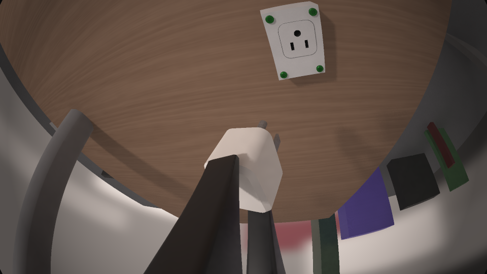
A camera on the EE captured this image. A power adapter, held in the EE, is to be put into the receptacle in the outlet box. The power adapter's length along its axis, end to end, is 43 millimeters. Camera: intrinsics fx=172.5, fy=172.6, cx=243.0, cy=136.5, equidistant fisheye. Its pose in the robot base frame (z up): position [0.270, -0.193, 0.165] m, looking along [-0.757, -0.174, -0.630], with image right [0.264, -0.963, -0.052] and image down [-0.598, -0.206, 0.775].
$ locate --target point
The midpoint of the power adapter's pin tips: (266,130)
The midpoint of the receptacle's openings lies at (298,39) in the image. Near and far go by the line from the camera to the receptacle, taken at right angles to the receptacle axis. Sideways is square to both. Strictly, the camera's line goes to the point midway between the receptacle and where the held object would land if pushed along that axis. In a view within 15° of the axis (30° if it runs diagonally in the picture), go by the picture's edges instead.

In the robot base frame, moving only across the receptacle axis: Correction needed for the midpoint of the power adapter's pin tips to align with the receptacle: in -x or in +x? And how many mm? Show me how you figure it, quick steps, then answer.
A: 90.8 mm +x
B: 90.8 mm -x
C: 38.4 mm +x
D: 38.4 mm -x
Move right ≈ 38.2 mm, along [0.60, -0.80, 0.00]
Move away from the camera ≈ -19.3 mm, along [-0.80, -0.60, 0.00]
x: 38.2 × 0.6 + -19.3 × -0.8 = 38.4 mm
=> C
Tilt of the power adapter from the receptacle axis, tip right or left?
Right
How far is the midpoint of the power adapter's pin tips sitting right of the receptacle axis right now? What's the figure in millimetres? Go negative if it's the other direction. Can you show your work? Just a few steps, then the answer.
Tip at (266,130), receptacle at (298,39)
Gap along the axis ≈ 74.5 mm
Pushed straight in, it lands at (262,69)
Its miss has a component of 43.5 px left
Scale that way ≈ 1.14 px/mm
Offset = 43.5 / 1.14 = 38.2 mm
=> -38.2
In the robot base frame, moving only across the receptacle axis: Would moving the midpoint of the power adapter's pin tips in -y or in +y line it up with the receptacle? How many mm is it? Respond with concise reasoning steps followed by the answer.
Move right ≈ 38.2 mm, along [0.60, -0.80, 0.00]
Move away from the camera ≈ -19.3 mm, along [-0.80, -0.60, 0.00]
y: 38.2 × -0.8 + -19.3 × -0.6 = -19.0 mm
=> 19.0 mm -y
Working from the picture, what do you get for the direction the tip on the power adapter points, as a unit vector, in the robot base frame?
[-0.01, -0.34, -0.94]
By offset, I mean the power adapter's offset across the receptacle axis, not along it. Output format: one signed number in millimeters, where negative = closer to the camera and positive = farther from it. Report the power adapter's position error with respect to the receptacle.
19.3
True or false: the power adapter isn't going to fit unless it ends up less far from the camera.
True
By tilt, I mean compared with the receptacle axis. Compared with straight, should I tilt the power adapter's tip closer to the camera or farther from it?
Closer to the camera.
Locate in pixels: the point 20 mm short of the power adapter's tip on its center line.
(255,155)
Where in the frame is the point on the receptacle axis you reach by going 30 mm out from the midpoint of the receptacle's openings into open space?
(307,53)
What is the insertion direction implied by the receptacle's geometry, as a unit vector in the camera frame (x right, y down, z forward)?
[0.05, -0.77, 0.63]
